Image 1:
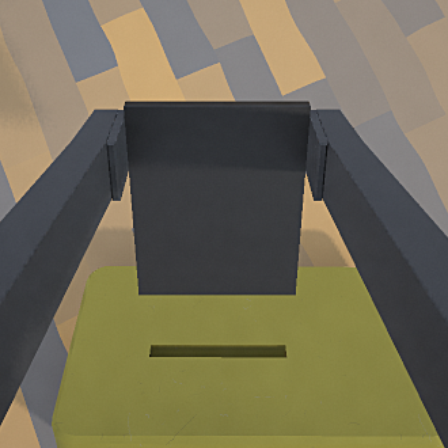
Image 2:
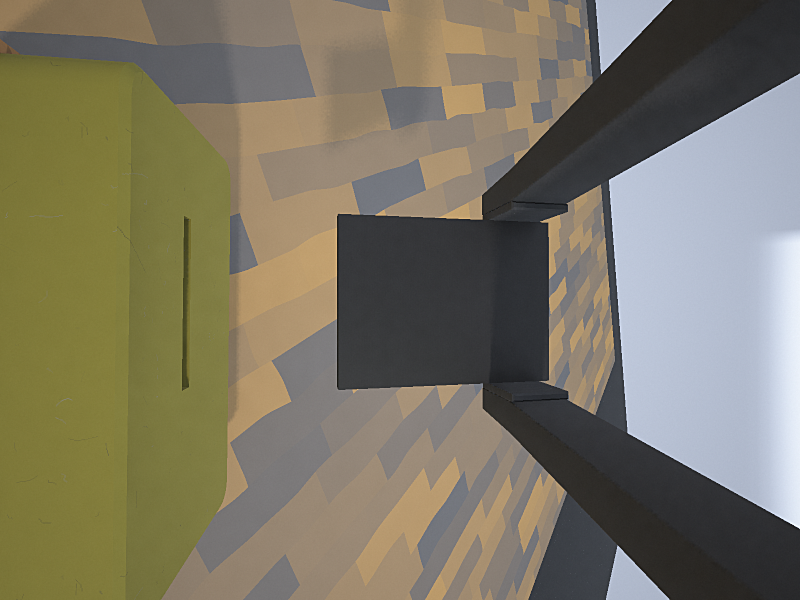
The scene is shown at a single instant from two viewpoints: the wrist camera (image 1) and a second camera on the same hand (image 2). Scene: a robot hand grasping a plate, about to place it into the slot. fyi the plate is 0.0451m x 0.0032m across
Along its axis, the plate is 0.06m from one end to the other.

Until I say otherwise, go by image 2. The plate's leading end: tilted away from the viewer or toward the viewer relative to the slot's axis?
toward
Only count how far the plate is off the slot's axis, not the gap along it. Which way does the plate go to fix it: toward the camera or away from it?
Away from the camera, 11 mm.
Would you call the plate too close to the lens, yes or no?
Yes
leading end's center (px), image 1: [217, 292]
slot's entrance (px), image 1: [218, 351]
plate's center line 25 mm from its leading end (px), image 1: [217, 221]
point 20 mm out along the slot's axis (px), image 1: [219, 311]
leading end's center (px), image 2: [337, 301]
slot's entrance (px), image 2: [186, 303]
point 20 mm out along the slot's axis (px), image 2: [261, 304]
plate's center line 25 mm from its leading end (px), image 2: [430, 301]
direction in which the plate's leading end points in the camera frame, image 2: [-0.98, 0.00, -0.21]
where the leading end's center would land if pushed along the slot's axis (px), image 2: [169, 299]
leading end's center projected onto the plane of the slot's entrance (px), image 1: [215, 379]
